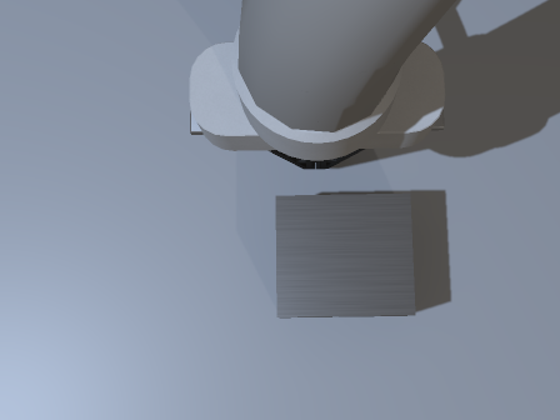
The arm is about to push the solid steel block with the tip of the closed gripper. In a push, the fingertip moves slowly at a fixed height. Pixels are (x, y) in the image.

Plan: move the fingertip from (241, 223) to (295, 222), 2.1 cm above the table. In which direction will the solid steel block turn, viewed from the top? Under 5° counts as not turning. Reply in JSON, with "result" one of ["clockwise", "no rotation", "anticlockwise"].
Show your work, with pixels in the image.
In the image, it goes mostly right.
The center of mass is at (342, 258).
The push's line passes above the center of mass.
Pushing right, above the center of mass, turns it clockwise.
Answer: {"result": "clockwise"}
